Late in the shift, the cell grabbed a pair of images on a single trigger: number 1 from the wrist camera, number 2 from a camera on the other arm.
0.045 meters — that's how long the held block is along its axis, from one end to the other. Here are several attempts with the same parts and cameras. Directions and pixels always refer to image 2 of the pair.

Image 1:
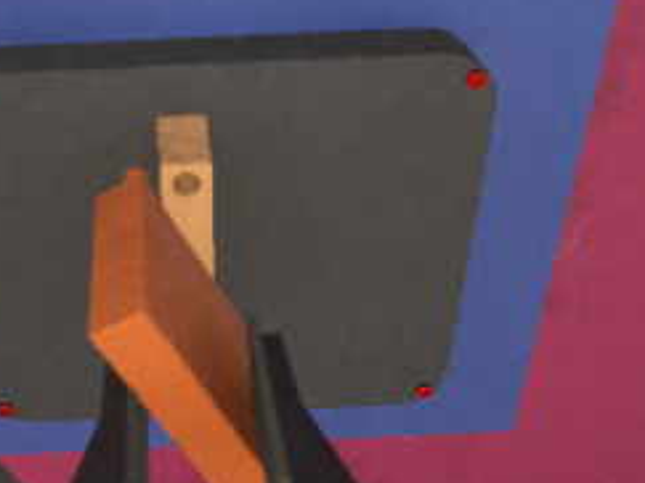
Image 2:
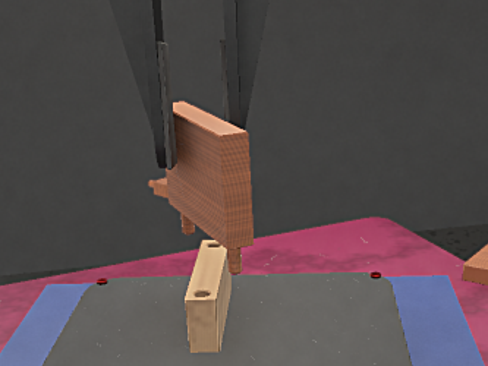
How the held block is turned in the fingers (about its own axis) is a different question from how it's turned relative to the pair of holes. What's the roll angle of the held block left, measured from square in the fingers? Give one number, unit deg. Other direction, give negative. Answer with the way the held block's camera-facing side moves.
-24

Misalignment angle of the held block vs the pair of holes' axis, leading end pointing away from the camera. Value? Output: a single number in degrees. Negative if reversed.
0

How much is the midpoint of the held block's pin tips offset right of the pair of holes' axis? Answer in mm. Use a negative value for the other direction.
1
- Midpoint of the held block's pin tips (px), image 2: (210, 251)

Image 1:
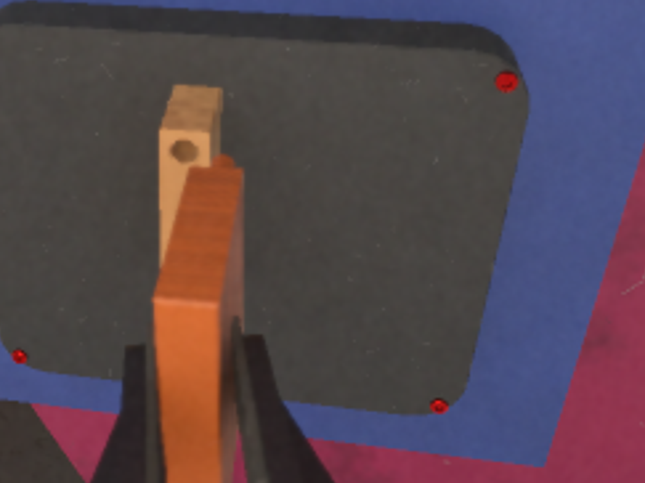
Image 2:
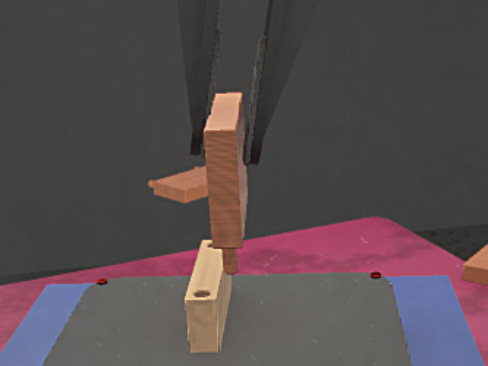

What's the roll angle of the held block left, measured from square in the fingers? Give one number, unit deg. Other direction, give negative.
3

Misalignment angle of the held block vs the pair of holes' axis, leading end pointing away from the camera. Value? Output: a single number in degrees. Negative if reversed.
0

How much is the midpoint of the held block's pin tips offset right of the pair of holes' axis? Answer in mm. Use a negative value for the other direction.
9
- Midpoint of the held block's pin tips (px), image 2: (233, 248)

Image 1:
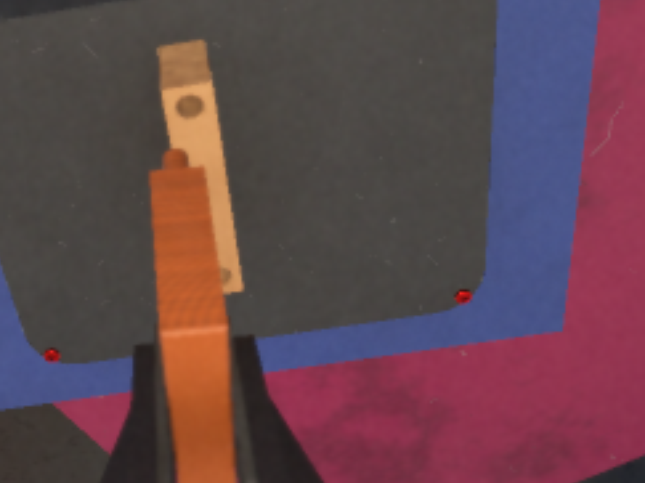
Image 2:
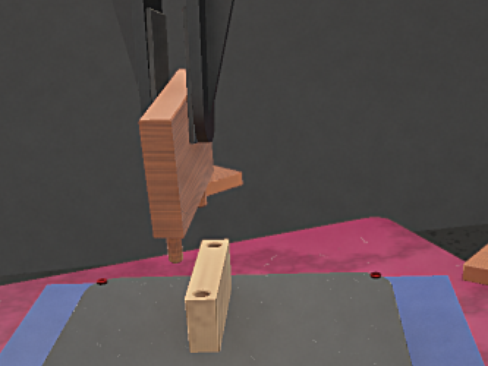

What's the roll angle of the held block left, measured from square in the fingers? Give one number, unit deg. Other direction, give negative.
0

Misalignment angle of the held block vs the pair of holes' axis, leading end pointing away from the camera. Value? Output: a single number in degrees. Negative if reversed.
5

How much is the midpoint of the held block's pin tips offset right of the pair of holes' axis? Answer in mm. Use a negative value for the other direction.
-5
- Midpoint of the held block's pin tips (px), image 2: (189, 231)

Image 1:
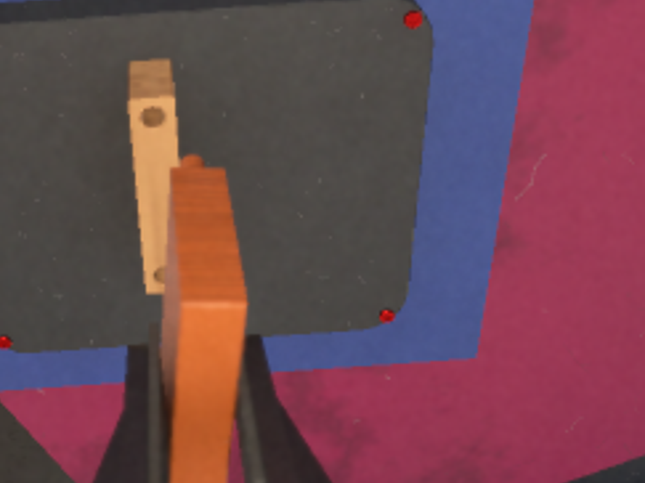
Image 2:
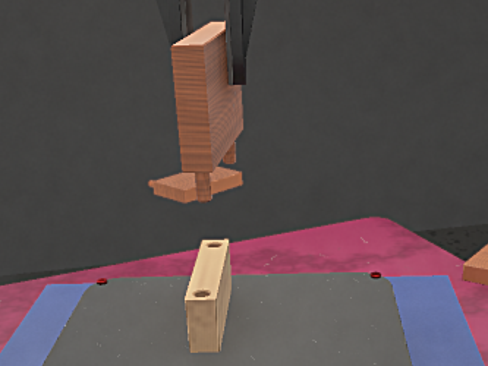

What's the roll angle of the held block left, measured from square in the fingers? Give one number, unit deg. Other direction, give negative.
7

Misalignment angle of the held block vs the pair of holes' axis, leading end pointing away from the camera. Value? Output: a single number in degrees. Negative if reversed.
0

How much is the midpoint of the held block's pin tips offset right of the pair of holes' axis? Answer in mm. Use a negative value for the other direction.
5
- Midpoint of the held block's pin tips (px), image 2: (217, 180)

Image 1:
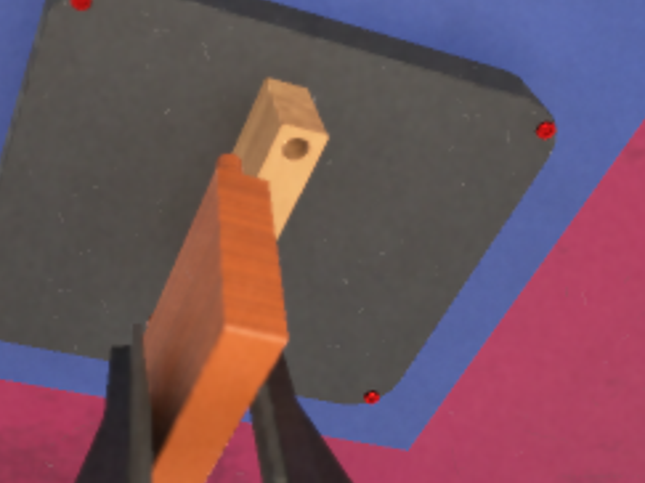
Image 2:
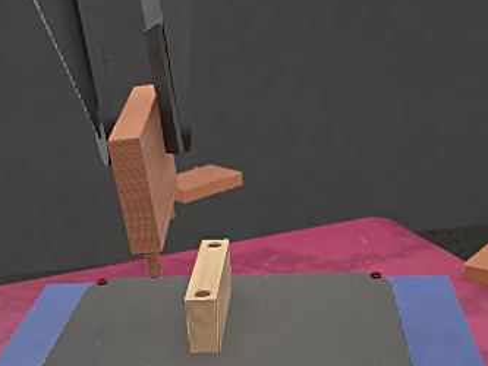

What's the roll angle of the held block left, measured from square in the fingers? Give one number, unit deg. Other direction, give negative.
22

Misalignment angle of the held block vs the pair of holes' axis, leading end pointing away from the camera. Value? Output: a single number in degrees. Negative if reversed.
5

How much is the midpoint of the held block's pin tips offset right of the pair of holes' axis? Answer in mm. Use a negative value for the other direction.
-14
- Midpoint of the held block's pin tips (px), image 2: (162, 245)
